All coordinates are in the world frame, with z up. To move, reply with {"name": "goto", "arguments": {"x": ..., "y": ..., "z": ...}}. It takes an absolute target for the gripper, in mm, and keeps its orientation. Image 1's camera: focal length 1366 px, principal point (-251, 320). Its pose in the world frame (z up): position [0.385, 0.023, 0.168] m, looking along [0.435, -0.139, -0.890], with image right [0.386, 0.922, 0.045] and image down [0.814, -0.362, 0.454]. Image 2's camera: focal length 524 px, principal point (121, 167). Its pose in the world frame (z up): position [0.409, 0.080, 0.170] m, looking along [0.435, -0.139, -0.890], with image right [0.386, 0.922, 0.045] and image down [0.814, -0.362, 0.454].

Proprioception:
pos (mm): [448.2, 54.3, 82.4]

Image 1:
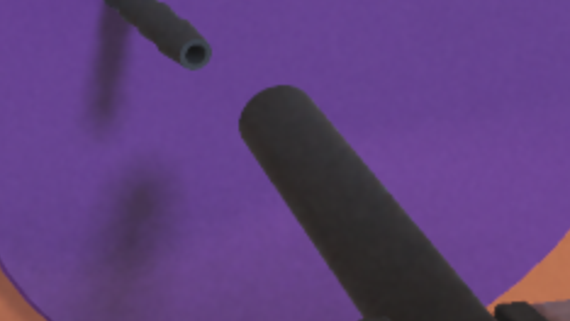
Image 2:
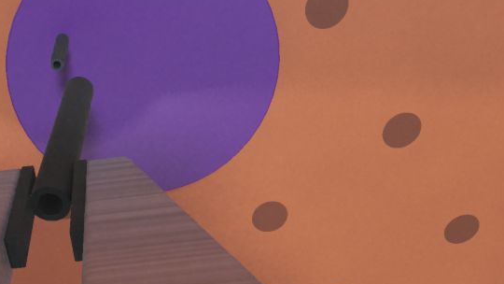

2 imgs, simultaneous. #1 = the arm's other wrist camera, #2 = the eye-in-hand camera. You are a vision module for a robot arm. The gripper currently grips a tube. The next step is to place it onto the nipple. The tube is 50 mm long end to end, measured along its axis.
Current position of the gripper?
[448.2, 54.3, 82.4]
